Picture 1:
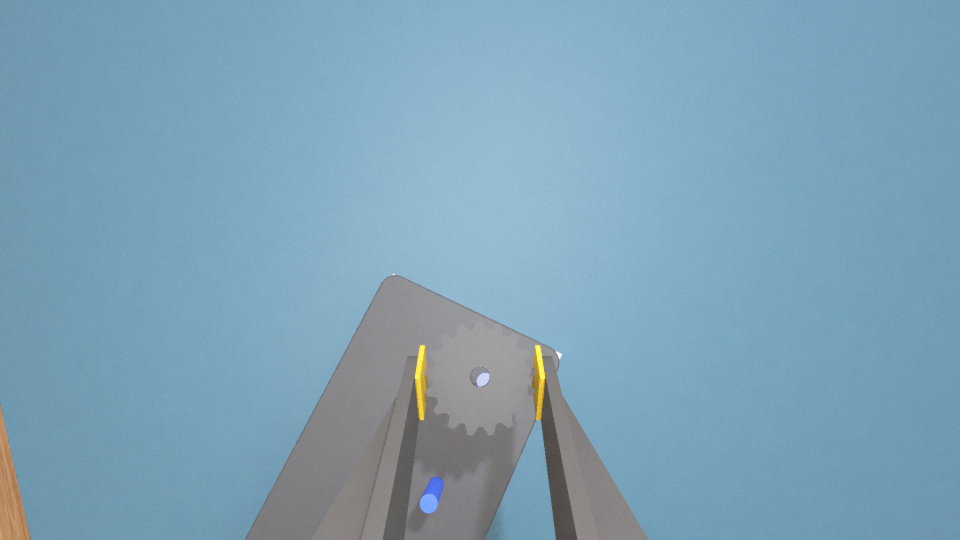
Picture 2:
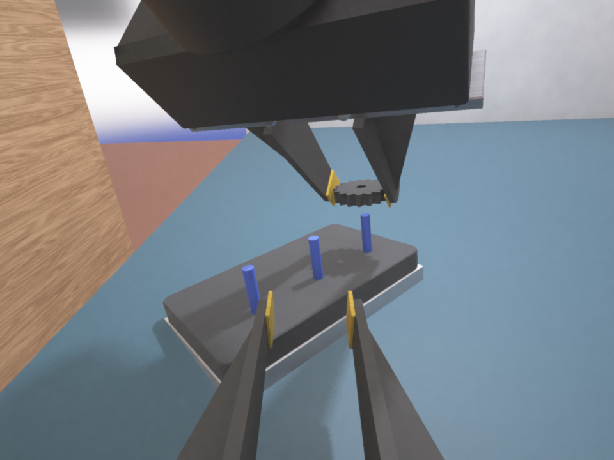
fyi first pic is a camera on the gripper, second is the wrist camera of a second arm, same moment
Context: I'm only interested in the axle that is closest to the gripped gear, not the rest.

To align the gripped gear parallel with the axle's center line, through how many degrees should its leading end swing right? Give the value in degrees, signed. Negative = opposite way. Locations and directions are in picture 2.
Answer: 0.0
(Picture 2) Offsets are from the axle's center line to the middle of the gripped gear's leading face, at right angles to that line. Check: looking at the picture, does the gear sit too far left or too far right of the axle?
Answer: Too far left
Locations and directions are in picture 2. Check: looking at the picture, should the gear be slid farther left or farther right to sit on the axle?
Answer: Farther right
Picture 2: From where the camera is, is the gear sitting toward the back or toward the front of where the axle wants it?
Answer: back
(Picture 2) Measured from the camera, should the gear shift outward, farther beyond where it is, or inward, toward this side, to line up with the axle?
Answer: Inward
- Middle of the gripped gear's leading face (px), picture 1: [480, 376]
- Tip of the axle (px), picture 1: [485, 381]
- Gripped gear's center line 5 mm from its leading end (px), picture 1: [480, 376]
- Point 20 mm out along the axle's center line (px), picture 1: [485, 382]
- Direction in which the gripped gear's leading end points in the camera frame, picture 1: [0.00, 0.22, 0.98]
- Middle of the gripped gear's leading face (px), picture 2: [362, 197]
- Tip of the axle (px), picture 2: [365, 214]
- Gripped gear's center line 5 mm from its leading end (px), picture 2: [361, 190]
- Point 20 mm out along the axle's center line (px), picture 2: [363, 184]
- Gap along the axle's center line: 10.7 mm
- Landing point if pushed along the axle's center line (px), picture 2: [363, 213]
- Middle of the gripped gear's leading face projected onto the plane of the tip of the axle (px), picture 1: [480, 376]
